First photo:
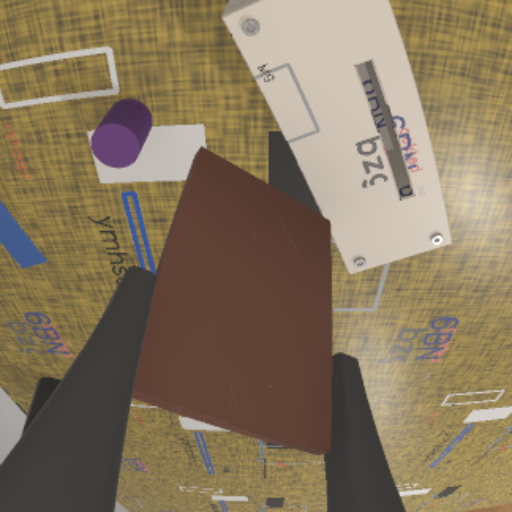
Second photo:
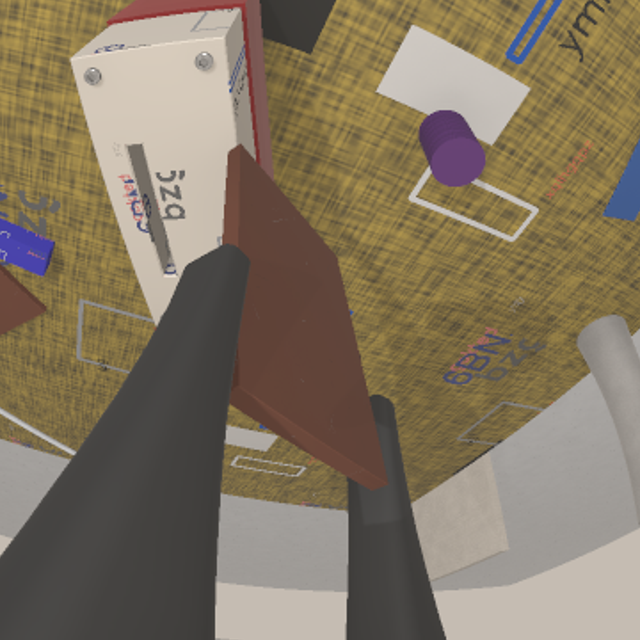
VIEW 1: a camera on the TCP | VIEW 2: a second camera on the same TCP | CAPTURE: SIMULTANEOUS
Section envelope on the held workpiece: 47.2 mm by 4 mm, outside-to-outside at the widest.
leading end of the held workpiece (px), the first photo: (266, 188)
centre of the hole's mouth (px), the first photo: (388, 136)
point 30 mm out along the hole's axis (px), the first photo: (415, 197)
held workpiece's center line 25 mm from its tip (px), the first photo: (258, 248)
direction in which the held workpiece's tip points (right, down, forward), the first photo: [0.09, -0.77, 0.64]
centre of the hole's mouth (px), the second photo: (152, 217)
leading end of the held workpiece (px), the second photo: (287, 207)
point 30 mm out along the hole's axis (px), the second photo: (126, 289)
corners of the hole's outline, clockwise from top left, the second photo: (126, 146), (141, 145), (176, 275), (164, 276)
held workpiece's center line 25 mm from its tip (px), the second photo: (294, 265)
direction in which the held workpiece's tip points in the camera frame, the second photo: [-0.12, -0.67, 0.73]
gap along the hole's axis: 2 mm
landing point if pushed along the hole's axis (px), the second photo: (287, 204)
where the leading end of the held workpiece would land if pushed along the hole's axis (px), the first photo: (266, 185)

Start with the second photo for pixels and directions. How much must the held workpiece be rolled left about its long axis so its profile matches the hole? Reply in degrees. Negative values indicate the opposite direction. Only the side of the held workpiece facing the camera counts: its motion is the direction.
-31

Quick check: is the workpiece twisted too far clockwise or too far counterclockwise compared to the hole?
counterclockwise

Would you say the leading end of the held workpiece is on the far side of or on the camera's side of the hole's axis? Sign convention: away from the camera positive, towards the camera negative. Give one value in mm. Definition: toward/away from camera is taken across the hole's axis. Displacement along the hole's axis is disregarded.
-15

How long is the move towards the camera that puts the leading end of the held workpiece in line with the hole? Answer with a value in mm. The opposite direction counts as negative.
-15

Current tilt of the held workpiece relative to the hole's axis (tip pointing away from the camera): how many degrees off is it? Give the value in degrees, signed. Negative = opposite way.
4

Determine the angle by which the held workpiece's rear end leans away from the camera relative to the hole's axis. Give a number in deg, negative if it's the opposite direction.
-4

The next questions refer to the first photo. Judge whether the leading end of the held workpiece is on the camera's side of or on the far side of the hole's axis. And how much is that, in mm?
9 mm to the far side

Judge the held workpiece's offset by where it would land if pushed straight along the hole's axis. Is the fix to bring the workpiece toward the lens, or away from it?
Toward the lens, 9 mm.

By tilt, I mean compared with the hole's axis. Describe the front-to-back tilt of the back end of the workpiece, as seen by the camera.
Leaning away from the camera

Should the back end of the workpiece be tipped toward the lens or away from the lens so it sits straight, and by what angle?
Toward the lens, 3°

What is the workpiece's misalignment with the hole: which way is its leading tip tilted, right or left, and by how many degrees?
Right, 5 degrees

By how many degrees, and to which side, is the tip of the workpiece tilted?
5° to the right
